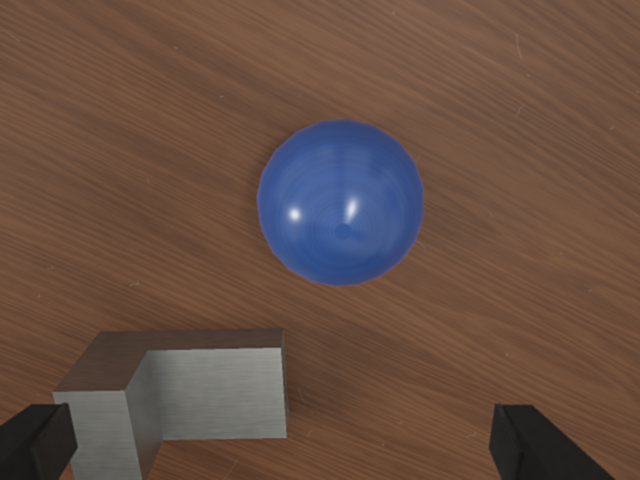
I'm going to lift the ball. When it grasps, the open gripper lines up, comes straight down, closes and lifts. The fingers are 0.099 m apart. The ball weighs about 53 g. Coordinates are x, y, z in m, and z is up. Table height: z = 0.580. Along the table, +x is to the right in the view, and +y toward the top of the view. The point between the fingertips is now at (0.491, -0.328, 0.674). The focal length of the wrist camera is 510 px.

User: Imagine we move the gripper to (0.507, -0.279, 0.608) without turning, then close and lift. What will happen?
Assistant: It's held firmly, and lifts cleanly.

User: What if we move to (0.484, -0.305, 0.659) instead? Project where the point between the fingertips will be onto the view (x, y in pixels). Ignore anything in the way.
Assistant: (257, 305)

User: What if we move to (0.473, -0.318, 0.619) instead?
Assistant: (239, 283)

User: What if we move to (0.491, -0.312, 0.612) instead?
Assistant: (294, 258)

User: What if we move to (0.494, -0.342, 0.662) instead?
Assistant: (298, 434)
